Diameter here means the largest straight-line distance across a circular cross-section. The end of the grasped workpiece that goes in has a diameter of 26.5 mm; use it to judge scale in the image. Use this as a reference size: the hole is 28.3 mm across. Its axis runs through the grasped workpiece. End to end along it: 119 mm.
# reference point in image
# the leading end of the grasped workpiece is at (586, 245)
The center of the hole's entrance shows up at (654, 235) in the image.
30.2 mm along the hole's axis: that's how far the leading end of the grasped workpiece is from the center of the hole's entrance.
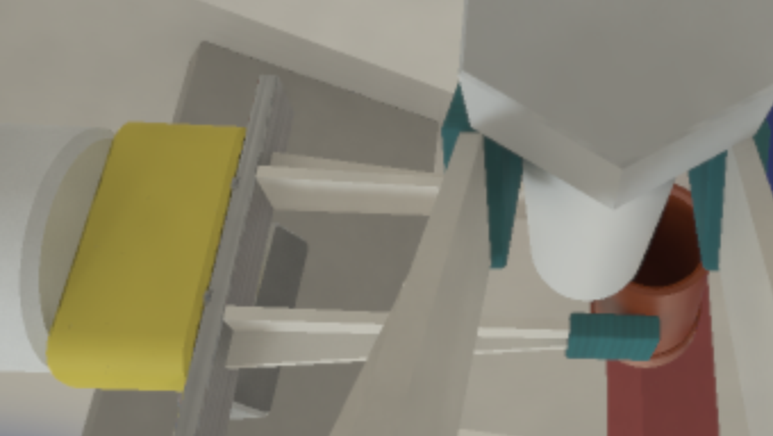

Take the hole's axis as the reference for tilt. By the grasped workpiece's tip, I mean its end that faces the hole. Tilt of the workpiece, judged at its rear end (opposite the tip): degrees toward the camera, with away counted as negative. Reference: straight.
8°
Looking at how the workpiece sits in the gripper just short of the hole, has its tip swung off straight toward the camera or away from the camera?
Its tip has swung 8° away from the camera.
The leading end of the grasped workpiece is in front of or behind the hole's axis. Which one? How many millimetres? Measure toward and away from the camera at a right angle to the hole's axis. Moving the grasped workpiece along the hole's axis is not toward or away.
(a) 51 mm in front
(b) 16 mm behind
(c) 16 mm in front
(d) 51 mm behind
c
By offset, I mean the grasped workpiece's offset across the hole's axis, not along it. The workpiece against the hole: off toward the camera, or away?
toward the camera
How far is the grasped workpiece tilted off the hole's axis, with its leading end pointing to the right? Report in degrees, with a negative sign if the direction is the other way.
-3
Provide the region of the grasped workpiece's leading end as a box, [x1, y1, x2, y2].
[536, 197, 636, 295]
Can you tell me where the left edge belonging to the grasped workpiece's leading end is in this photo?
(536, 241)
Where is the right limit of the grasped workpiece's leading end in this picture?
(636, 248)
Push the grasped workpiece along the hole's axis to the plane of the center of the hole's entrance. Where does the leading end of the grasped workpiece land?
(588, 286)
